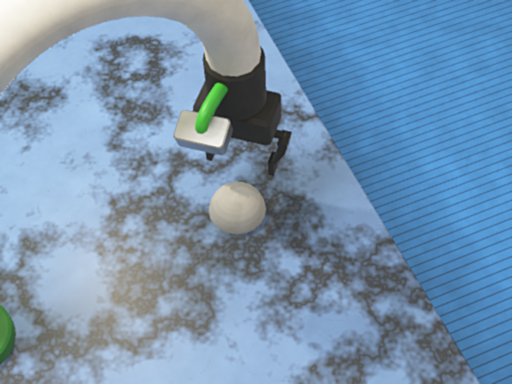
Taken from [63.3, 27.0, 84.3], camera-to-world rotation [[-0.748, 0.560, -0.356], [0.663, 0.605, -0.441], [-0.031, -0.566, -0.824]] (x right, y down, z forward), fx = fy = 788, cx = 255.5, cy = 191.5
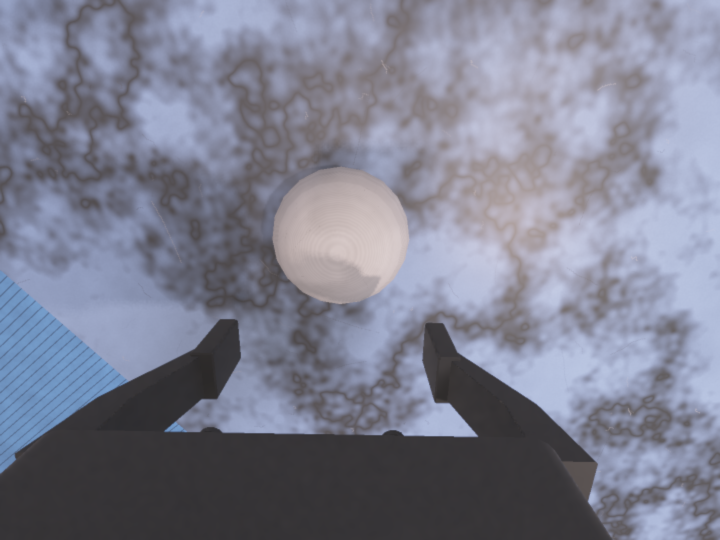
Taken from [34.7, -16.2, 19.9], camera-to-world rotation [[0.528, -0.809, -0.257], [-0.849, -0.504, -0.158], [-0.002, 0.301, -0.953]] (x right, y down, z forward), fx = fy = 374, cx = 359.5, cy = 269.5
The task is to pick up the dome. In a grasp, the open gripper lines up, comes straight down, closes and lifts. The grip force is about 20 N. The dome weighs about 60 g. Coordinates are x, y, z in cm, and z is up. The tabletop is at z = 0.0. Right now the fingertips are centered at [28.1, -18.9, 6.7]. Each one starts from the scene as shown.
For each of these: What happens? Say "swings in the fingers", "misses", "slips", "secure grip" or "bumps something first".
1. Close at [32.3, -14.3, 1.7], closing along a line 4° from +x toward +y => bumps something first
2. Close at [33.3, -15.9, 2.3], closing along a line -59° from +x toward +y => slips
